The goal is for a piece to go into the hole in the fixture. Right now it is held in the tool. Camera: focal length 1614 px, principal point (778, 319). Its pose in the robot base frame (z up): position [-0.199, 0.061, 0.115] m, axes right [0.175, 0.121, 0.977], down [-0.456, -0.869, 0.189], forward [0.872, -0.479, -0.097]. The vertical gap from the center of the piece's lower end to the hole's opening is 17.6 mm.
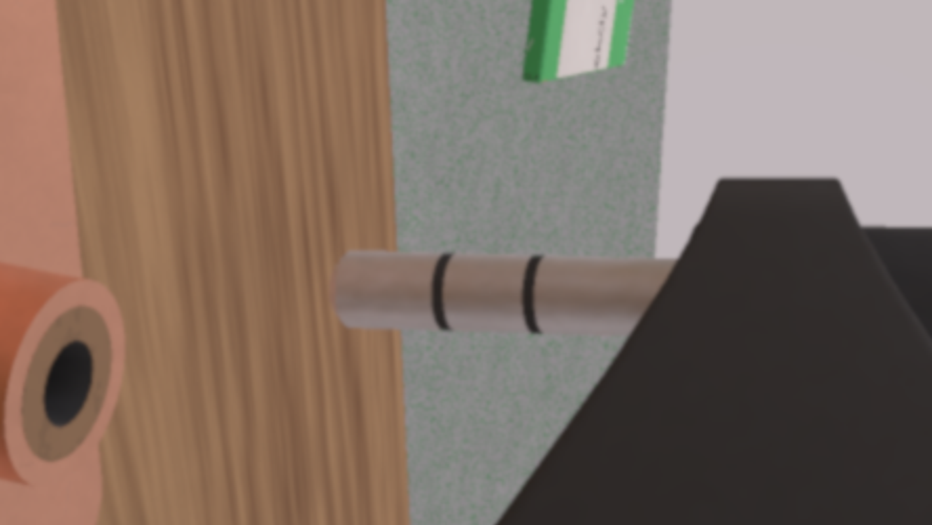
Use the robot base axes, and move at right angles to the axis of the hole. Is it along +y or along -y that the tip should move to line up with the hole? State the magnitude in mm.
-y, 6.4 mm

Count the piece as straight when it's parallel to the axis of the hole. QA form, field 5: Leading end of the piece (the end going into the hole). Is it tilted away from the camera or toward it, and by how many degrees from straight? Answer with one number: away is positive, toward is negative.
4°

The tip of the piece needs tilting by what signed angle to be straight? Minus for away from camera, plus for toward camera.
+4°

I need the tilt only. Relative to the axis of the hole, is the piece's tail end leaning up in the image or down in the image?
up

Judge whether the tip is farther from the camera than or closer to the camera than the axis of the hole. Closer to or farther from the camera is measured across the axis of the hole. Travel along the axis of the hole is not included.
farther

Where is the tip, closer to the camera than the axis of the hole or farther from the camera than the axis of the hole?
farther

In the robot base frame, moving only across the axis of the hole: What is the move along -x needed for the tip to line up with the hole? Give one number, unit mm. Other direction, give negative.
11.8

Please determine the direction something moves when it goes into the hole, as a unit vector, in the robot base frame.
[0.00, 0.00, -1.00]

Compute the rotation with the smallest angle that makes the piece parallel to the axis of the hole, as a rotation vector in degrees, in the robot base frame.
[10, -2, 0]
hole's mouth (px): (68, 383)
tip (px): (340, 288)
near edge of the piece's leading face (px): (329, 285)
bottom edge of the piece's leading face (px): (338, 315)
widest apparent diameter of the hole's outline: 90 px
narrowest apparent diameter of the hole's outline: 46 px
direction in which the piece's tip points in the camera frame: [-0.99, -0.03, 0.15]
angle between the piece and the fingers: 81 deg
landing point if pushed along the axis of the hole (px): (140, 249)
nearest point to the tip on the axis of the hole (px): (279, 427)
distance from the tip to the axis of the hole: 13.4 mm
